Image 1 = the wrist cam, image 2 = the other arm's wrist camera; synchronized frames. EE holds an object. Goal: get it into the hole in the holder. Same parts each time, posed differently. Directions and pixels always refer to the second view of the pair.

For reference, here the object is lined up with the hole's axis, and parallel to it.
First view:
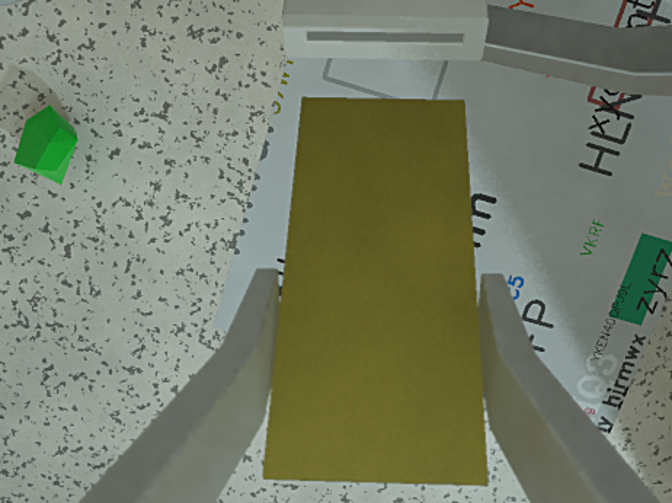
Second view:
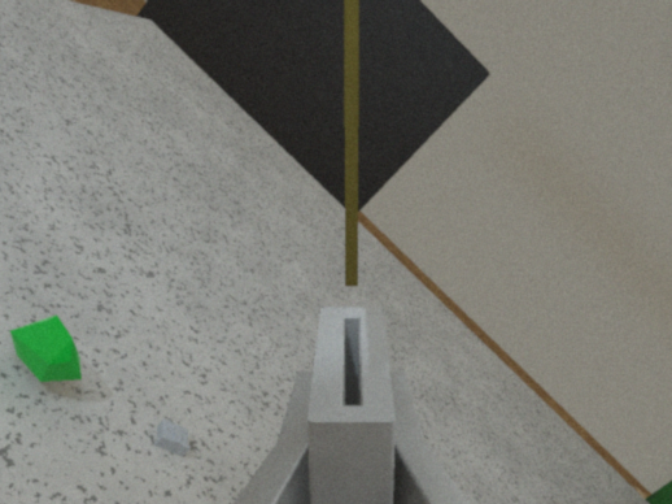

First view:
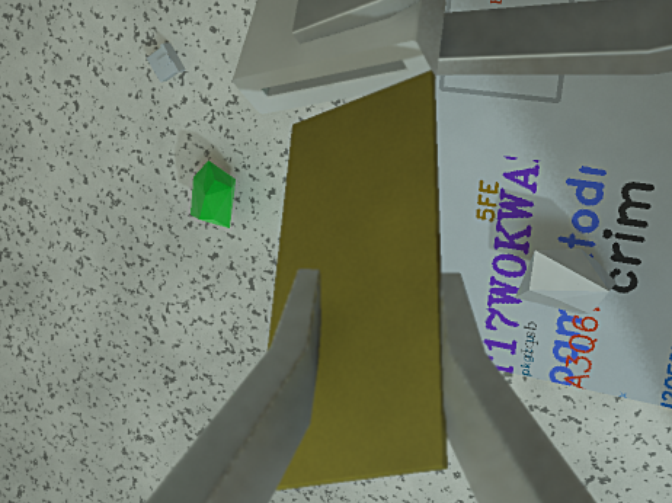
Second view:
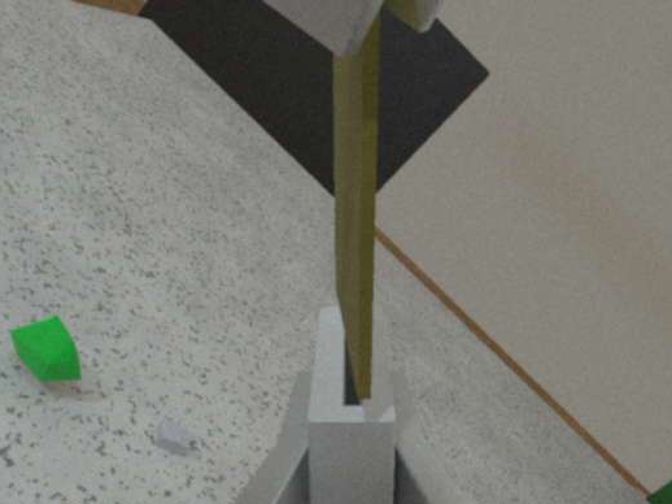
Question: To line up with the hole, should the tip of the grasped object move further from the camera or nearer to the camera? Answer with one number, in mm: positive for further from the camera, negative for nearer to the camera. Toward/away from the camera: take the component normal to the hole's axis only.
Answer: 10
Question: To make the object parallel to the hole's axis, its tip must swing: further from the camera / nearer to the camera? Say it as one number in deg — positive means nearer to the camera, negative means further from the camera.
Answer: 7
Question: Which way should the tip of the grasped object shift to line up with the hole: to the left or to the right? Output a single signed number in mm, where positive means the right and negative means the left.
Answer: 0

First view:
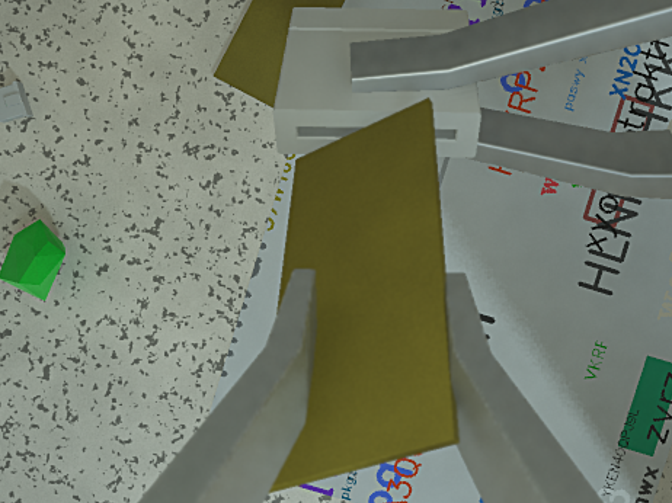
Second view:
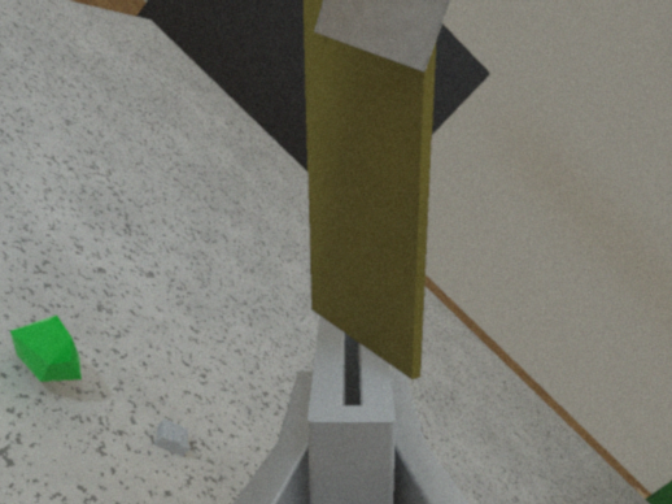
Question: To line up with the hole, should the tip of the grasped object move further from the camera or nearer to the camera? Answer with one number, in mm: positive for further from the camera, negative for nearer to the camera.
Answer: -4
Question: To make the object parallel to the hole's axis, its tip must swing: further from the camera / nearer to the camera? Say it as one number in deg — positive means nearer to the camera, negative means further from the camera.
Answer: 1
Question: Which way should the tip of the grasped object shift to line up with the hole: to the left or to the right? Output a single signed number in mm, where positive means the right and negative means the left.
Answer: -2

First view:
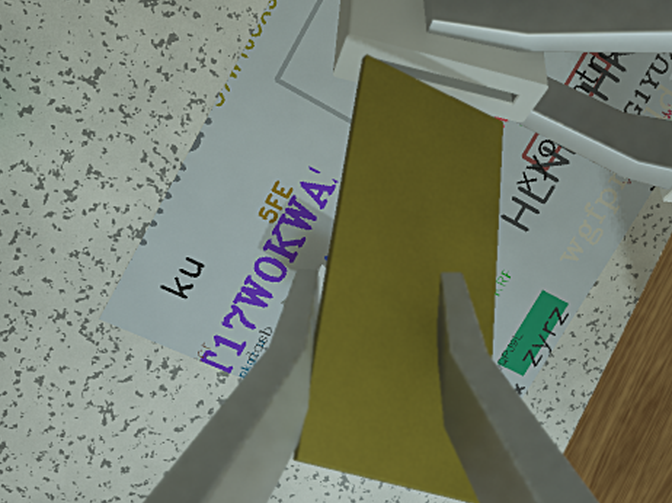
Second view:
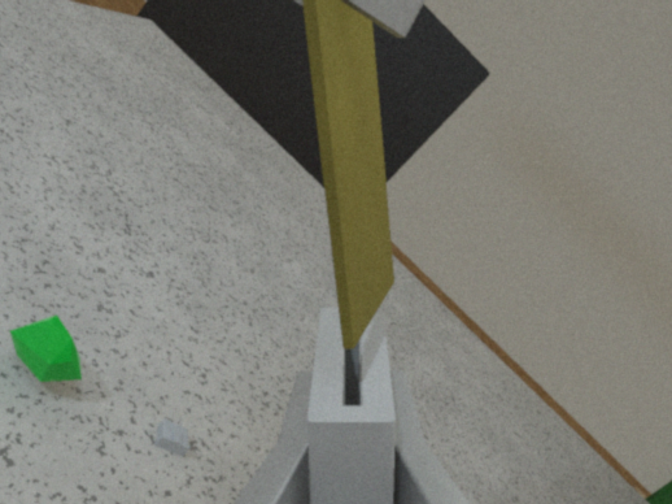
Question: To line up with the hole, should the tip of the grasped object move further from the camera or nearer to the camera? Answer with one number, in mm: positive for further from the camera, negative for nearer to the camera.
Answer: -3
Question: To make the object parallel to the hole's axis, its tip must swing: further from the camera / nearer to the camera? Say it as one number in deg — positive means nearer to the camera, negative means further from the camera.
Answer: -3
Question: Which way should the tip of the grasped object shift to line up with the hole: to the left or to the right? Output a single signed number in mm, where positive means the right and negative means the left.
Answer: -4
